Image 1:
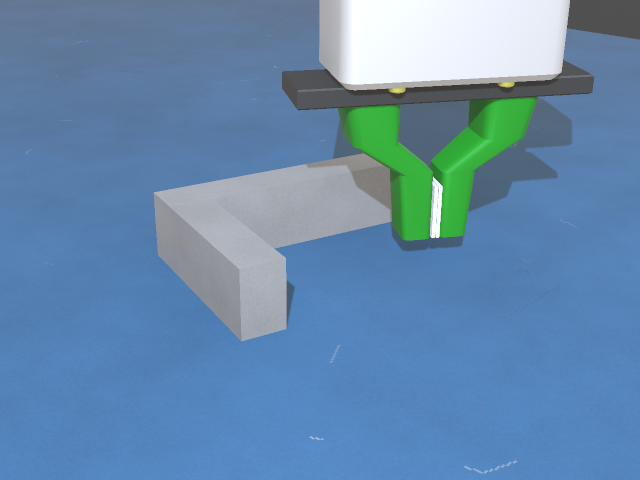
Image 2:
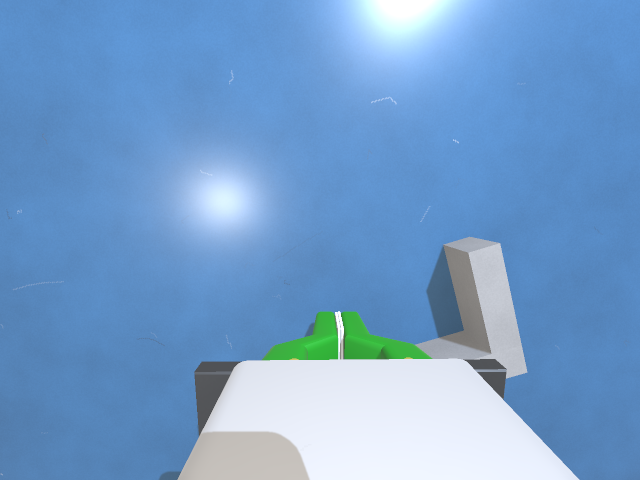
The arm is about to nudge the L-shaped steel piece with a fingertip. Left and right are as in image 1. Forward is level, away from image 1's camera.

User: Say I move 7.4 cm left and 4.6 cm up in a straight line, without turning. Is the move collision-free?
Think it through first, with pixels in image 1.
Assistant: Path of the gripper's tip: (428, 229) to (195, 92)
Height above the table: 0.9 cm to 5.5 cm
Nothing is in the way.
Answer: Yes.
